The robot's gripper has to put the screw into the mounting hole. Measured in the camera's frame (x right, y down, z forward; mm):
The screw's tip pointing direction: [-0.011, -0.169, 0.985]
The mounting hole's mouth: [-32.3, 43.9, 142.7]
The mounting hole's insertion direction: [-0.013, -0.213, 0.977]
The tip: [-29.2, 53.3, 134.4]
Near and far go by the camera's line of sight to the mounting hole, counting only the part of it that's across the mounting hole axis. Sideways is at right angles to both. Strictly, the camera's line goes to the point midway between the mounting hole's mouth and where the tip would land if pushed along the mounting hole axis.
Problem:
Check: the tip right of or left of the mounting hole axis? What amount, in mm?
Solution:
right, 5.3 mm
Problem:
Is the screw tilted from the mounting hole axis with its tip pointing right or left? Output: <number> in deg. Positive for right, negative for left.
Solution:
1
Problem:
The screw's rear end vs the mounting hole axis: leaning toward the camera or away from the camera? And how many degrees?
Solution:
toward, 2°
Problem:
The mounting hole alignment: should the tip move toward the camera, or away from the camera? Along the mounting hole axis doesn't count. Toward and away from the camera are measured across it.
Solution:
toward
